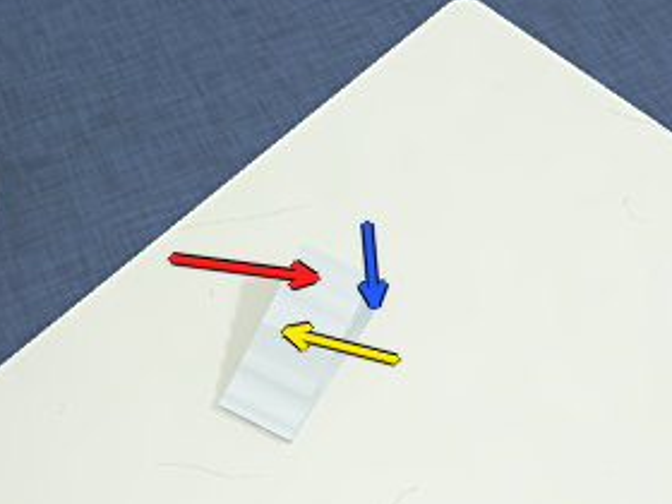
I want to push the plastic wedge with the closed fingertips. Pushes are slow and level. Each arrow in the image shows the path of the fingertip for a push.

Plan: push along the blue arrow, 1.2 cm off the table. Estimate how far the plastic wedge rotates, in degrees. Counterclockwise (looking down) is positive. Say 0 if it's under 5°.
-27

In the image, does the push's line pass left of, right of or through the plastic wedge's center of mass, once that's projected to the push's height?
Right of it

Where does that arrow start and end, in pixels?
From [367, 225] to [374, 304]
